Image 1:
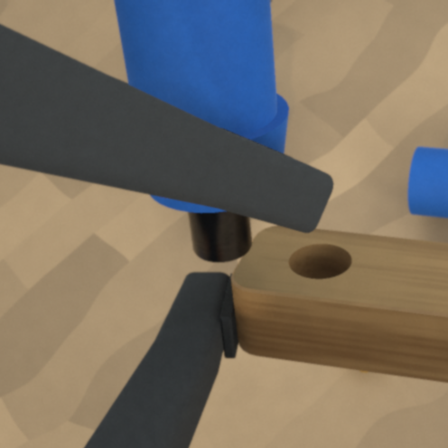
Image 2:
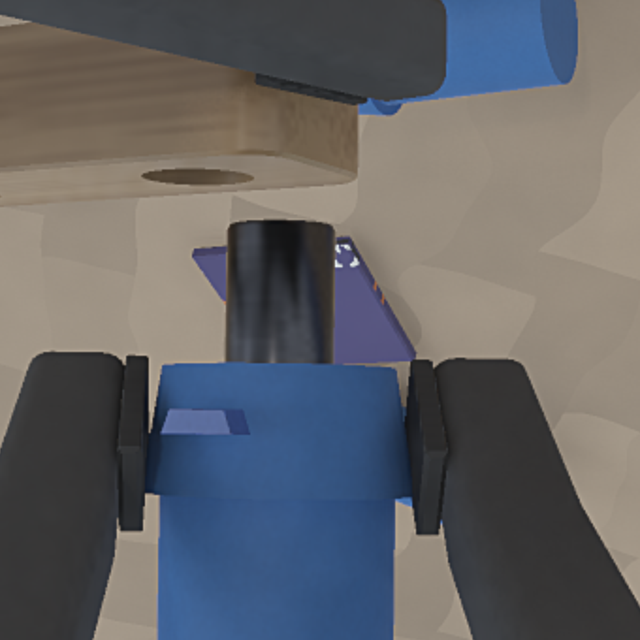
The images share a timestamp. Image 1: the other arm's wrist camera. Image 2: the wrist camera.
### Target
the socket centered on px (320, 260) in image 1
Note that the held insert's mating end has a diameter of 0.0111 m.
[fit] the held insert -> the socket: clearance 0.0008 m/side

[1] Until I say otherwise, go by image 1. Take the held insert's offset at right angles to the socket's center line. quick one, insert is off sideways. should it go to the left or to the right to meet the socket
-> to the right

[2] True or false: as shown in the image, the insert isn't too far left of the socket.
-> False

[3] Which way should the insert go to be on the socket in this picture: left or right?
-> right

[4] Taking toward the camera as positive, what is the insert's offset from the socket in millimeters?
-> 3.6 mm

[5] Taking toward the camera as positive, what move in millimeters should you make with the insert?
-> -3.6 mm

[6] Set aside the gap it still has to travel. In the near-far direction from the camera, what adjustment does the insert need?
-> Move it farther from the camera.
